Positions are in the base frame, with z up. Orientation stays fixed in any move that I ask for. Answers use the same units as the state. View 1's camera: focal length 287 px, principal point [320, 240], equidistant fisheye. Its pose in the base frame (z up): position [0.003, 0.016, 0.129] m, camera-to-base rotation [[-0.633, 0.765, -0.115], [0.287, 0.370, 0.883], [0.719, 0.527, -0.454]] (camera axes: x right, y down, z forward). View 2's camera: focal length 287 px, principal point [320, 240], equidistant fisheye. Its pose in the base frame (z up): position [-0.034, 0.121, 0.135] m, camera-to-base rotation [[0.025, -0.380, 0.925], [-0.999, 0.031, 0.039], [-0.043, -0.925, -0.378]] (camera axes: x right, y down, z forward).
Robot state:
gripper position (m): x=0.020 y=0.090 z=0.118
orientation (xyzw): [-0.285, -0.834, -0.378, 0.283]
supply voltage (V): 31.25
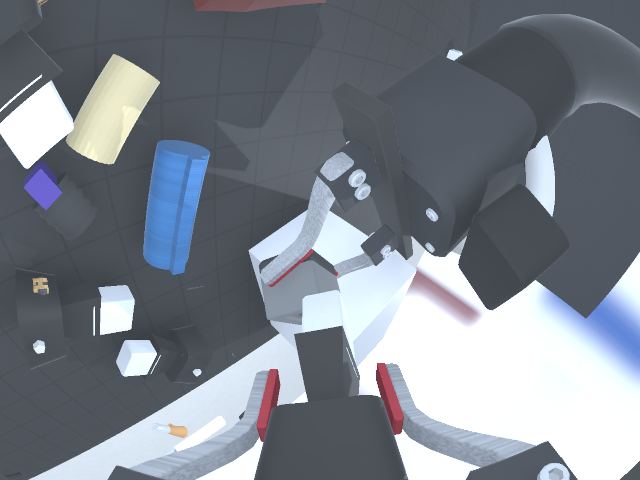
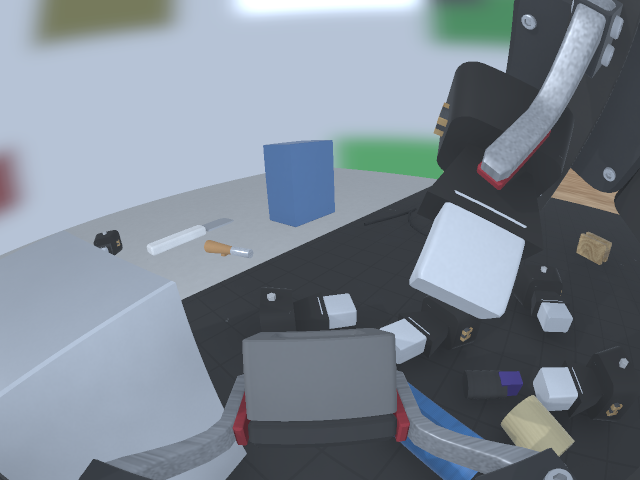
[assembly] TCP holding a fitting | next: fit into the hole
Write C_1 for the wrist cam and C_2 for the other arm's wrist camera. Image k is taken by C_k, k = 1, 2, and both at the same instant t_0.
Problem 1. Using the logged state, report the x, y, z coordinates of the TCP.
x=0.020 y=0.090 z=0.118

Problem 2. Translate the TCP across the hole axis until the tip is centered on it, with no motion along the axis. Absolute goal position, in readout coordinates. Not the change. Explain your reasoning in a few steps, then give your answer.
Now at x=0.020 y=0.090 z=0.118
Move by x=0.011 y=0.027 z=-0.009
x: 0.020 + 0.011 = 0.031
y: 0.090 + 0.027 = 0.117
z: 0.118 - 0.009 = 0.109
Answer: x=0.031 y=0.117 z=0.109
